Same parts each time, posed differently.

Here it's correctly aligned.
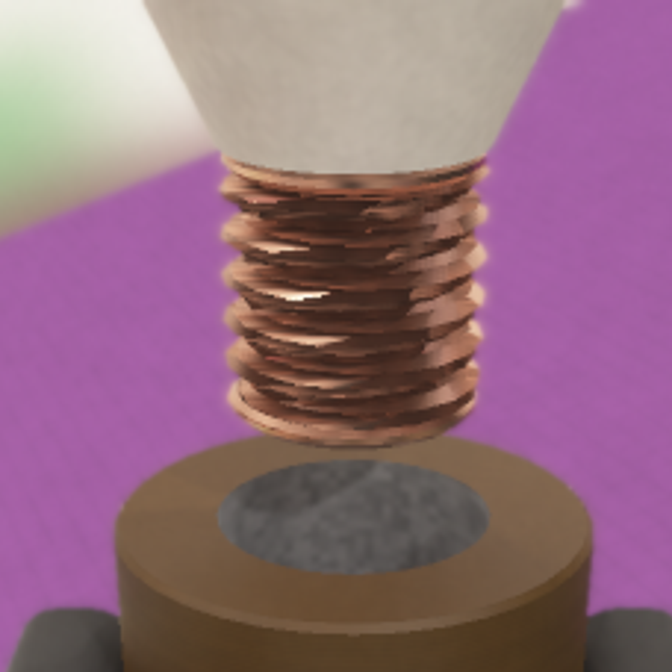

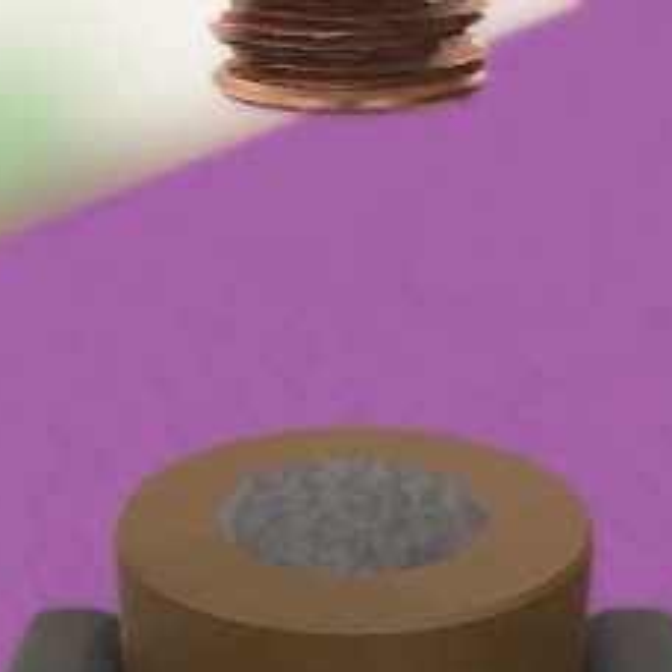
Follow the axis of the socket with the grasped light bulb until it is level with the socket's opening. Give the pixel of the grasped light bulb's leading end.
[349, 515]

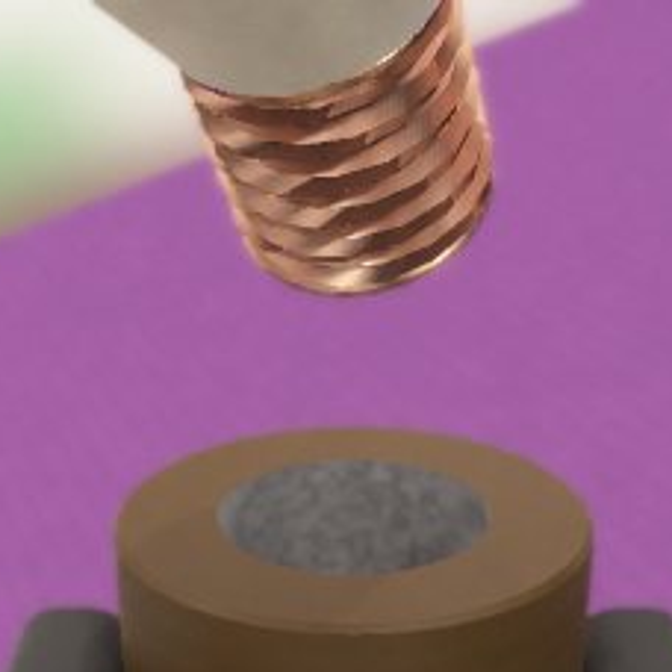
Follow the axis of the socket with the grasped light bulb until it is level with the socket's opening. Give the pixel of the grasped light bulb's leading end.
[367, 492]
